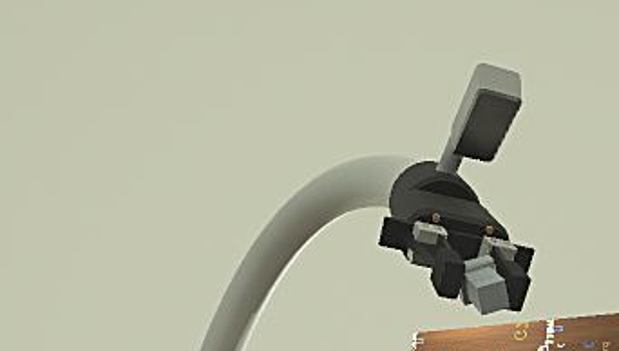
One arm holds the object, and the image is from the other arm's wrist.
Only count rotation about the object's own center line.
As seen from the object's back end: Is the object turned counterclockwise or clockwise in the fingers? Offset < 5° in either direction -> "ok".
Clockwise
